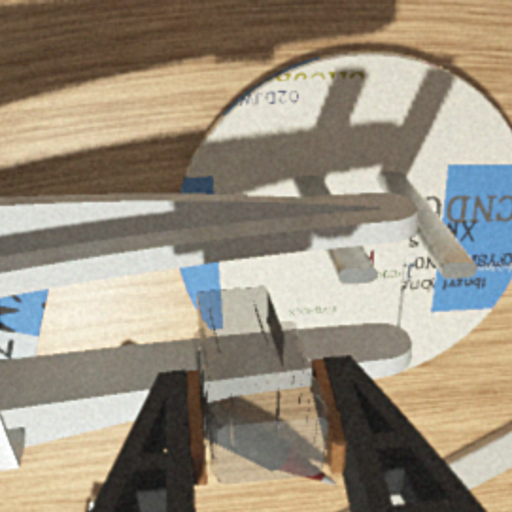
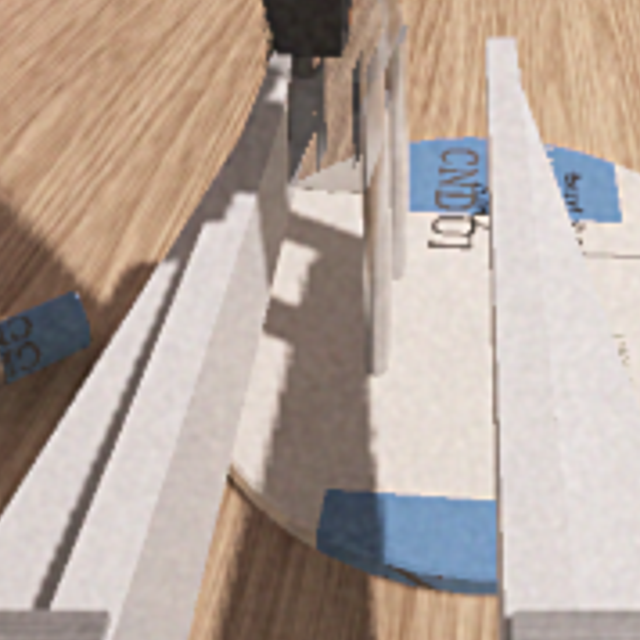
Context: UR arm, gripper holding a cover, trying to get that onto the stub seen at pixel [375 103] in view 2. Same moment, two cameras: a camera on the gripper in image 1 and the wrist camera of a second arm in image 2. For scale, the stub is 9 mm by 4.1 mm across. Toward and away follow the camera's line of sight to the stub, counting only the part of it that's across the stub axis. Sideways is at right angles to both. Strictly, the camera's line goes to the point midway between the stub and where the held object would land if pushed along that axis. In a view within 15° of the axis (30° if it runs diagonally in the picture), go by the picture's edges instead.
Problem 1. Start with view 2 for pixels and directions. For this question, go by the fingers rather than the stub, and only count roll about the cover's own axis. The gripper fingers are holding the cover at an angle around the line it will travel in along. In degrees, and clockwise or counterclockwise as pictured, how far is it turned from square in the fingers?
3 degrees, clockwise
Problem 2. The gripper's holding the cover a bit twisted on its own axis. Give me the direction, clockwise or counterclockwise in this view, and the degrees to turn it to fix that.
Counterclockwise, 3°
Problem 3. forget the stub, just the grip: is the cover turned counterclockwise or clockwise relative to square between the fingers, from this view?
clockwise
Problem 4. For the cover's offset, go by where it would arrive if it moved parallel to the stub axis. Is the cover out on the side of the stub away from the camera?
No
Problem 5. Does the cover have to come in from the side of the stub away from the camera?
No
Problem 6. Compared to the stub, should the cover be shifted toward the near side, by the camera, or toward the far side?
Toward the far side, 28.6 mm.
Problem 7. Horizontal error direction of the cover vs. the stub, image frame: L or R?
L
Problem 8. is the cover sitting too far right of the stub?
no
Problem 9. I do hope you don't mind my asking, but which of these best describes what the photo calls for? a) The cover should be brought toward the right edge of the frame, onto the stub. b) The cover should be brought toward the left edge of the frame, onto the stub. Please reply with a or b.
a
